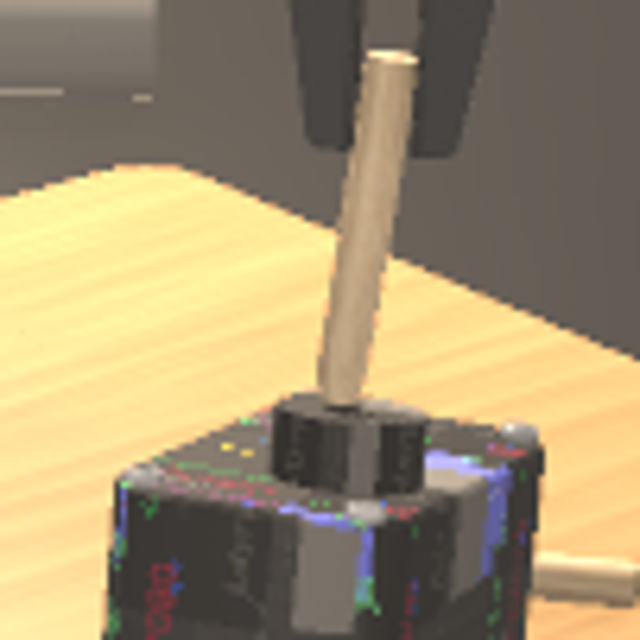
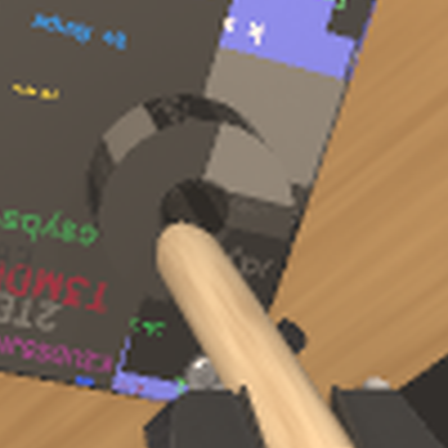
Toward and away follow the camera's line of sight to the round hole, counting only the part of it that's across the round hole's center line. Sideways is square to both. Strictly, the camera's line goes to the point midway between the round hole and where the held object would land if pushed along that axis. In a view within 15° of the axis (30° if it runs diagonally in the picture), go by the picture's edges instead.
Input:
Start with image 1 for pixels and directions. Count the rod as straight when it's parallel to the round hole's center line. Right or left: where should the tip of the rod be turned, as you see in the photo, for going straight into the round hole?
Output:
right

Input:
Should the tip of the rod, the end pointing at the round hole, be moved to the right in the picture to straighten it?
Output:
Yes

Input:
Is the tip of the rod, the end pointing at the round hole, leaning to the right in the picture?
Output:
No

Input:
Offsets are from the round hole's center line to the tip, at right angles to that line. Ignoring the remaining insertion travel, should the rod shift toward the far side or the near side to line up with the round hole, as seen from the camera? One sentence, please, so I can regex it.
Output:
It should shift toward the far side.

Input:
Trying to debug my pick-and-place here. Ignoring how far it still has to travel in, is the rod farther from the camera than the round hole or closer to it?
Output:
Closer

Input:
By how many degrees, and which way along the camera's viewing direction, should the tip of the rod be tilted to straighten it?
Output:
2° toward the camera

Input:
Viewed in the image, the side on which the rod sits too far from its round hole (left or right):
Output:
Left

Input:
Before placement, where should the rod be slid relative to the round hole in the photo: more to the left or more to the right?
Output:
It should be slid more to the right.

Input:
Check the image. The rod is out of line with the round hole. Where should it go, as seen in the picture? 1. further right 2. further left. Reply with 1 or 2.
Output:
1
